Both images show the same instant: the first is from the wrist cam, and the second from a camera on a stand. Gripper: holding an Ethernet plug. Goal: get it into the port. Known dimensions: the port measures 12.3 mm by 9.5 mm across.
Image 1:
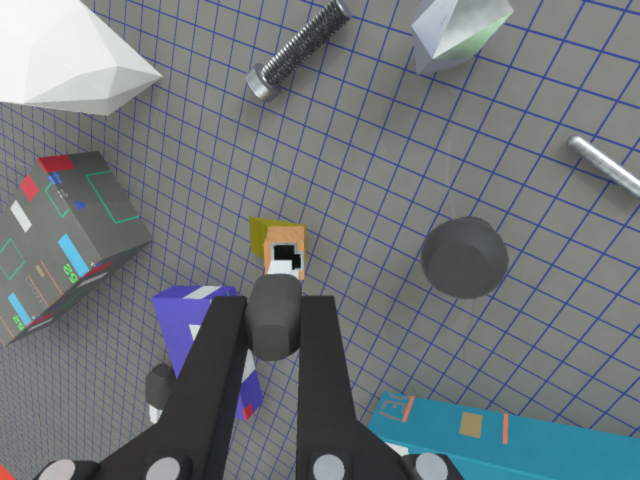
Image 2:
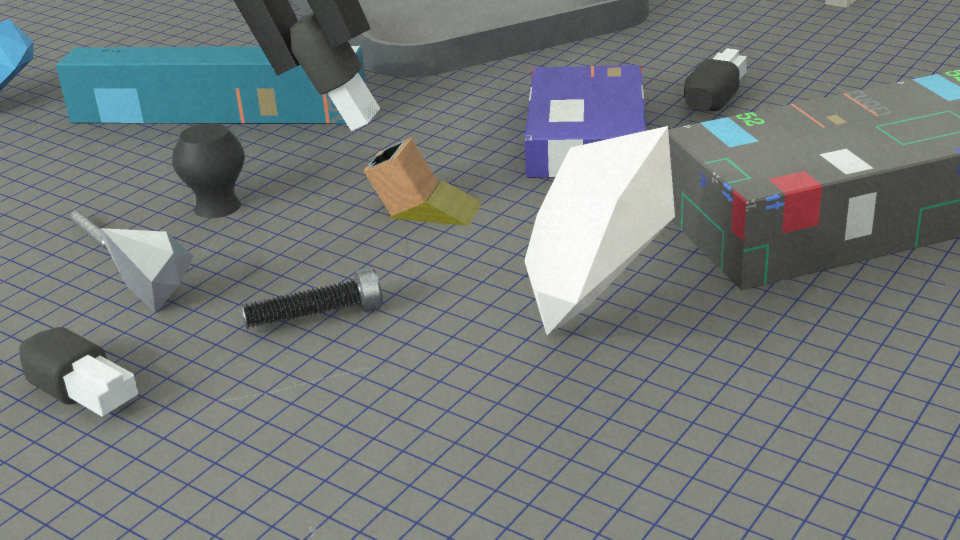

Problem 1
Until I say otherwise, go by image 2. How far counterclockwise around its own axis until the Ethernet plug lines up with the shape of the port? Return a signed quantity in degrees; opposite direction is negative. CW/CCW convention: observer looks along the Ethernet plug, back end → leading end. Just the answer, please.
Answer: 0
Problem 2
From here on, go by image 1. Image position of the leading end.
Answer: (281, 276)
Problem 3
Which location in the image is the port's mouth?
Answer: (284, 261)
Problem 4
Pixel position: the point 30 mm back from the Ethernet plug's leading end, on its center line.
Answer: (273, 326)
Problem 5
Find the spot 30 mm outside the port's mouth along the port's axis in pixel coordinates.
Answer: (277, 302)
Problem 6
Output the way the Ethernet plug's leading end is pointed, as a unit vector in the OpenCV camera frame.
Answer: [-0.02, -0.33, 0.95]
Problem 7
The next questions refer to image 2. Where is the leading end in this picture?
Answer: (366, 120)
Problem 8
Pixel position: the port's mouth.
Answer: (387, 154)
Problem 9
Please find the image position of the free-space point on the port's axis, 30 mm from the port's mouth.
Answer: (339, 75)
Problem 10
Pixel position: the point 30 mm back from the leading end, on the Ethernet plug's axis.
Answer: (316, 39)
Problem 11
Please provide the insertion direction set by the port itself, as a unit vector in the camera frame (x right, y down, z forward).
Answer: [0.49, 0.80, 0.34]
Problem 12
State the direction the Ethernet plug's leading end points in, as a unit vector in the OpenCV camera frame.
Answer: [0.49, 0.80, 0.35]
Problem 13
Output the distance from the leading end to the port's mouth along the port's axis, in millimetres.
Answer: 13.3 mm
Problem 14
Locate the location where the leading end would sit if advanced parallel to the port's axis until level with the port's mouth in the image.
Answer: (387, 154)
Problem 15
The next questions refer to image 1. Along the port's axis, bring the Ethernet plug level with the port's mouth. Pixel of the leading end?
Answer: (284, 261)
